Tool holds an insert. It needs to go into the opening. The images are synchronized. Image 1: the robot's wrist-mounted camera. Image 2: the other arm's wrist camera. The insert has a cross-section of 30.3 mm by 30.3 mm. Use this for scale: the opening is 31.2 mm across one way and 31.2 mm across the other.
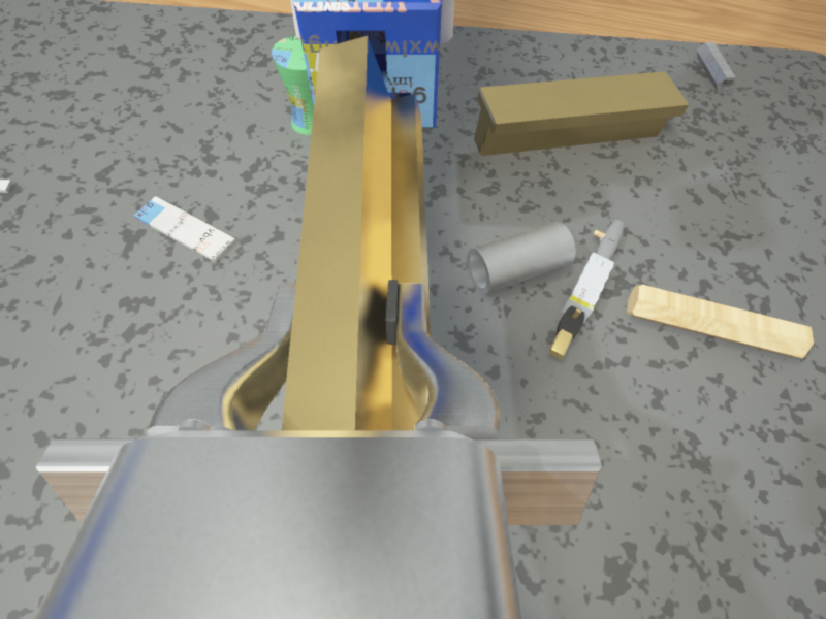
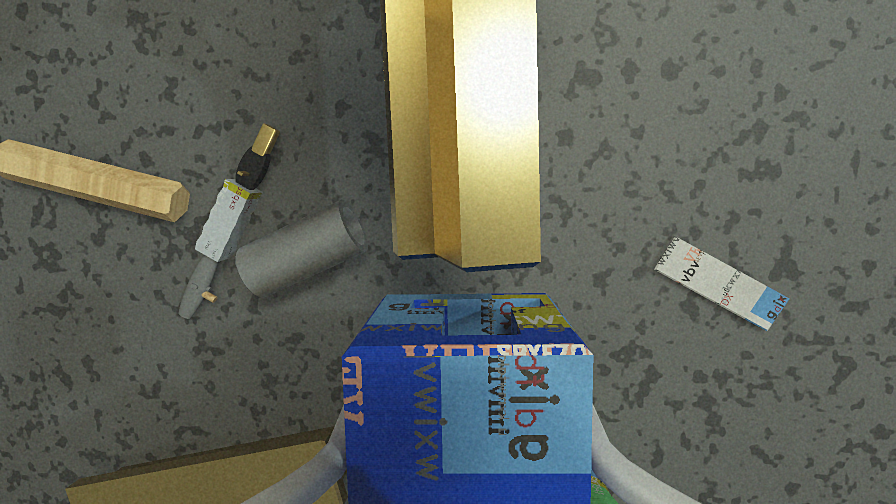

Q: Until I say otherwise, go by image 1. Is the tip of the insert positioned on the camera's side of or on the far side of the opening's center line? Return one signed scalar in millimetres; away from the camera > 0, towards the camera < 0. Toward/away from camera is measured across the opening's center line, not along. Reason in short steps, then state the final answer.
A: Image 1: tip at x=361, y=83, opening at x=364, y=74
Image 2: tip at x=477, y=260, opening at x=478, y=314
Let g be the gap along the axis, d the offset away from image 1's camera, and s the offset to the right in image 1
s ≈ -0.7 mm
In image 1 it looks 2.7 mm out along the axis: 0.6 g + 0.8 d = 2.7
In image 2 it looks 11.0 mm out along the axis: 0.97 g + 0.24 d + 0.03 s = 11.0
Solving: g = 12.9 mm, d = -6.3 mm
=> -6.3

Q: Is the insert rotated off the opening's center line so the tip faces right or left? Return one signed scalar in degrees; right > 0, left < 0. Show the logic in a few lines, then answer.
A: Tip at x=361, y=83
50 mm back along its center line: x=356, y=209
If it were straight, that would be at x=352, y=208
The difference has a component of 4.4 px right
At about 3.81 px/mm, that's 4.4 / 3.81 = 1.2 mm
Its back end leans asin(1.2 / 50) = 1° that way, so its tip points left
=> -1

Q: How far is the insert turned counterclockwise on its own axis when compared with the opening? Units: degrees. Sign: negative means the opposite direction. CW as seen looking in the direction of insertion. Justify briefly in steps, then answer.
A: Across its tip, its midline runs from x=319, y=94 to x=405, y=72
Matched to the opening, that would run from x=316, y=84 to x=407, y=83
So it's rolled about 15° counterclockwise
=> 15

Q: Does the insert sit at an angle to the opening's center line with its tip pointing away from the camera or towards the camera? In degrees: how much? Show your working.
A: If it were straight, the insert would be seen about 38° from end-on
It's seen about 38° from end-on
Its back end leans 38 - 38 = 0°
=> 0 degrees
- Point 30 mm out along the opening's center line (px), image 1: x=360, y=138
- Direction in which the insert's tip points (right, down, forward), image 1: [-0.02, -0.87, 0.49]
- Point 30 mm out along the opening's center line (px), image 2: x=477, y=175
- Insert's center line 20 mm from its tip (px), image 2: x=474, y=160
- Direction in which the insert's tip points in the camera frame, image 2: [0.04, 0.99, 0.12]
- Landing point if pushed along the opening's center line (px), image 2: x=478, y=322
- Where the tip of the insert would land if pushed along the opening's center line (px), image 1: x=363, y=57

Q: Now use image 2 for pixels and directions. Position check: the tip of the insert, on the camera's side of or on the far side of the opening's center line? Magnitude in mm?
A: 6.4 mm to the camera's side

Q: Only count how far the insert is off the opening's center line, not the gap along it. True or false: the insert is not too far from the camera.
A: True

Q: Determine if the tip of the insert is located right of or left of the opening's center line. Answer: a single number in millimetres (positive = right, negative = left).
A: -0.1
